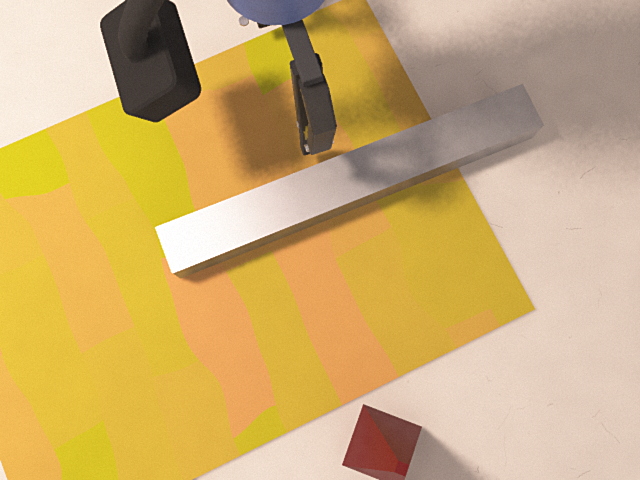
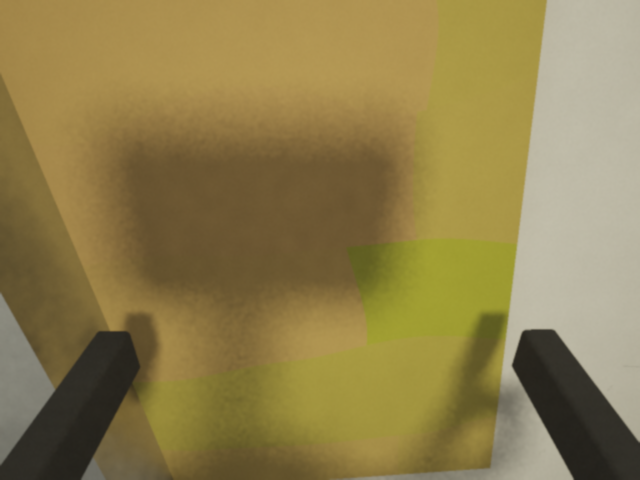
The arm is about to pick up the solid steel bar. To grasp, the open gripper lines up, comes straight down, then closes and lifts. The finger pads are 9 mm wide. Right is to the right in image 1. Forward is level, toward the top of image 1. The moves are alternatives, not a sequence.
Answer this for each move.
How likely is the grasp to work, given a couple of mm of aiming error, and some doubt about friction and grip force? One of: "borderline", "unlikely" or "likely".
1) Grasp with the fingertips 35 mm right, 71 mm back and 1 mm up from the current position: borderline
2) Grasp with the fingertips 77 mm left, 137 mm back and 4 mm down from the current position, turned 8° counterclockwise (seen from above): unlikely
